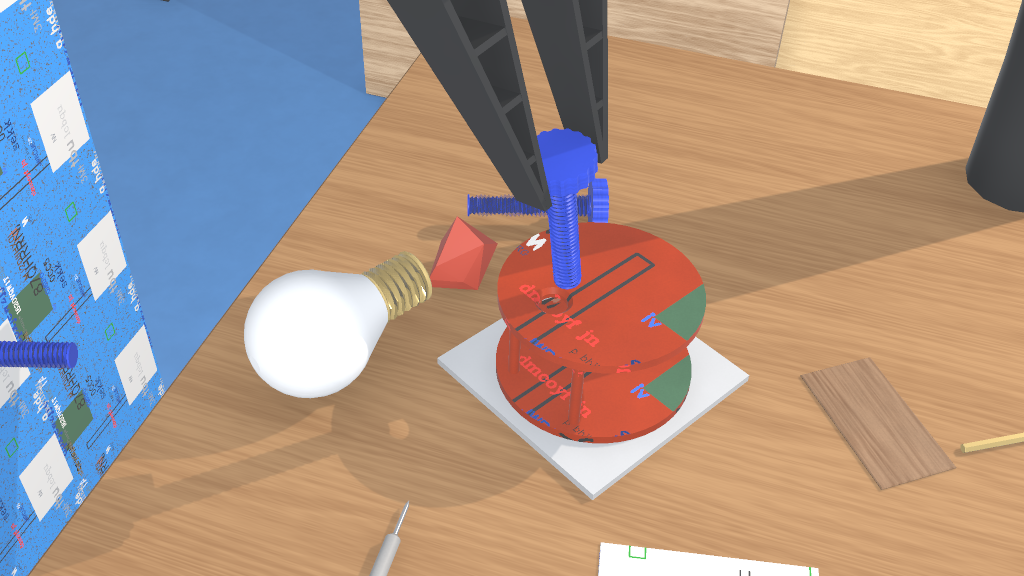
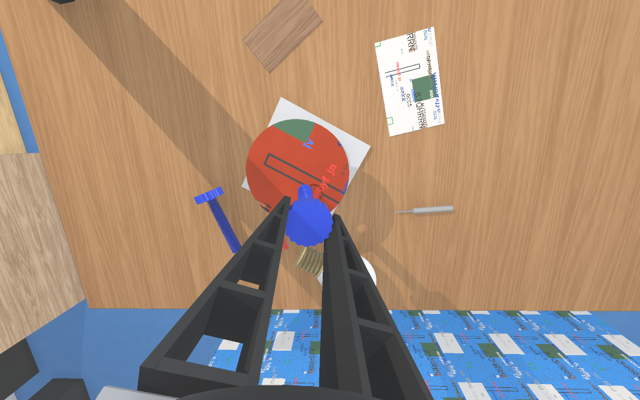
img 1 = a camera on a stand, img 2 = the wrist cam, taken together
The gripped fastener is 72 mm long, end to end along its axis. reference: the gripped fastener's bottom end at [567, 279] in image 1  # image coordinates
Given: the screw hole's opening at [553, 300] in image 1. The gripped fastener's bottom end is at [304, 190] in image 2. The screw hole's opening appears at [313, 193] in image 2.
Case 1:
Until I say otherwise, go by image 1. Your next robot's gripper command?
Tilt the gripped fastener's back end 6° right and 7° farther from the camera, pivoting on its tip. Shift the gripped fastener 5.2 mm left and 5.9 mm closer to the camera. Then push it straight in.
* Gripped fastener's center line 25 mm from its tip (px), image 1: [564, 239]
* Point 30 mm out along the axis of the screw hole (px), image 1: [557, 247]
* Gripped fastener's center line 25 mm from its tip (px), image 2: [305, 199]
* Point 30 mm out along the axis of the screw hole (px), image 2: [310, 201]
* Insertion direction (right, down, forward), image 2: [0.05, -0.26, 0.96]
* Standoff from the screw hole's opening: 7.4 mm
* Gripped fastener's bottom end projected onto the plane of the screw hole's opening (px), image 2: [305, 189]
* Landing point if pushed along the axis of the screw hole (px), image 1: [566, 292]
